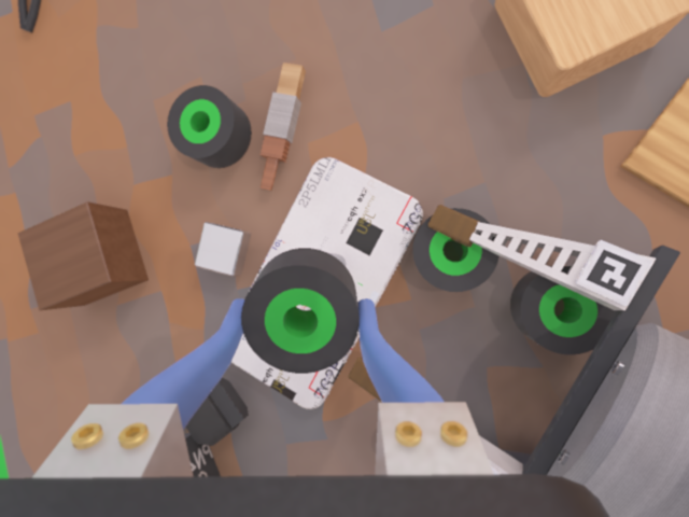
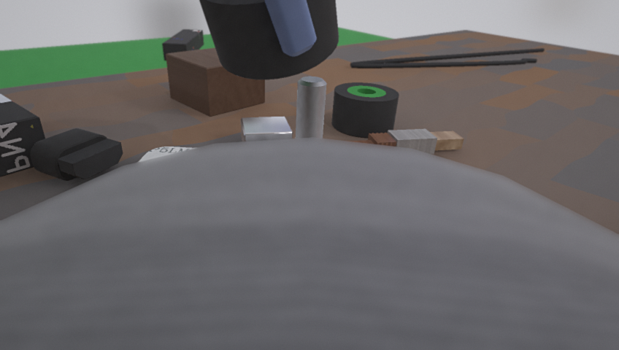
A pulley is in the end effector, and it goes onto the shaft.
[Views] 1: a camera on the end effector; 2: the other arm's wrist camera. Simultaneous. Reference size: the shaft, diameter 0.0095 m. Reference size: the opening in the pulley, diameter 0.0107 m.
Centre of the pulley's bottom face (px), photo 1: (305, 296)
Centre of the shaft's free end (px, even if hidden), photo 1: (313, 262)
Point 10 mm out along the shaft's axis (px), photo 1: (305, 262)
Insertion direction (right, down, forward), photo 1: [0.19, 0.02, 0.98]
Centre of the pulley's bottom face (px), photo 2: (278, 46)
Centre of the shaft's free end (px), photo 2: (312, 79)
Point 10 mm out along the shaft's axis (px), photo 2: (314, 47)
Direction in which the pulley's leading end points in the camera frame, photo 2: [0.14, 0.68, 0.72]
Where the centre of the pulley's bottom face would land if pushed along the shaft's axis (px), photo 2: (278, 82)
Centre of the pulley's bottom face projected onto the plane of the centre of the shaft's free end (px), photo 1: (314, 294)
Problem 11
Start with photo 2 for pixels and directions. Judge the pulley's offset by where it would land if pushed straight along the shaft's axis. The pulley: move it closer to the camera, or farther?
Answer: Farther
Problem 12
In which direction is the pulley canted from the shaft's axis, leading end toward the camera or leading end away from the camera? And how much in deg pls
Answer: Away, 18 degrees
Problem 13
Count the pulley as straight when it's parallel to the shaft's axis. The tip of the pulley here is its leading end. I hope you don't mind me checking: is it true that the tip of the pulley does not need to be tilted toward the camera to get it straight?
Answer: No
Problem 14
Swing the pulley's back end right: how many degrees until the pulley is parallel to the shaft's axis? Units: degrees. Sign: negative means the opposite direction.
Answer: 11
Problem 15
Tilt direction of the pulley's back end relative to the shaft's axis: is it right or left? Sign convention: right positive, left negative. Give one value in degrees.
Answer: -11
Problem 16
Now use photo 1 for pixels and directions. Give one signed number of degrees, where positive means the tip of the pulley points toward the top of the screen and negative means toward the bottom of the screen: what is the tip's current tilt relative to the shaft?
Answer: 19
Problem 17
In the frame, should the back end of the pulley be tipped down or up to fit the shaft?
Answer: up
